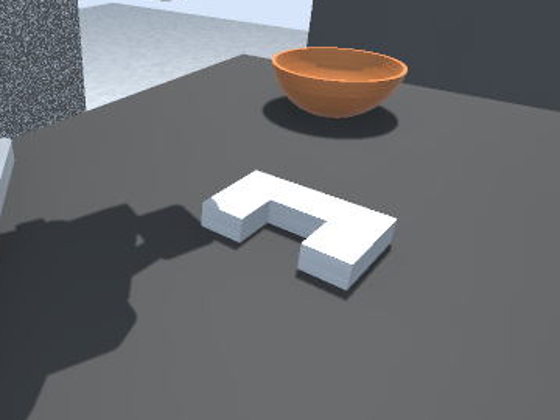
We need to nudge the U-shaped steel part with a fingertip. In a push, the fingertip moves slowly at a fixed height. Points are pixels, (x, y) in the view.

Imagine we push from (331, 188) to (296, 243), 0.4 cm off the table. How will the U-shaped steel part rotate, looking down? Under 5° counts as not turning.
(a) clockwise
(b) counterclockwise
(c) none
a
